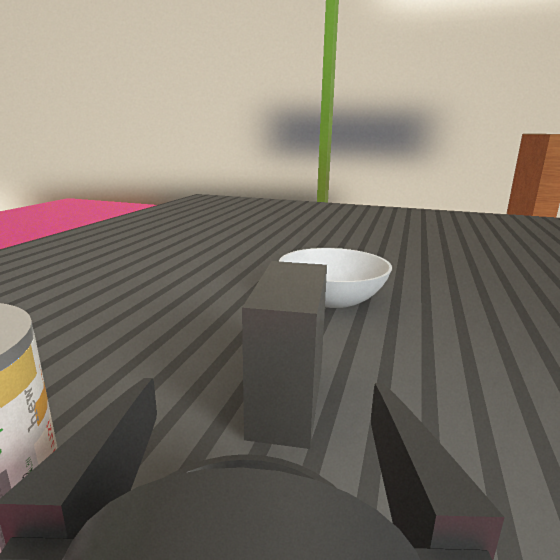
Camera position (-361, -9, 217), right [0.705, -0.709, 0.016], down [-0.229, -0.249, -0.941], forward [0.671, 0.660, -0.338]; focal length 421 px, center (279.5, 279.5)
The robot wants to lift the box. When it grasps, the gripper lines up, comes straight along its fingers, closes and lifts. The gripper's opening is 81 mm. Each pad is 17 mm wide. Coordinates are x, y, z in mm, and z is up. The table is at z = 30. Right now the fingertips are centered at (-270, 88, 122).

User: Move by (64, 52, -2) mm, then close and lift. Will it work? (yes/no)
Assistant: no
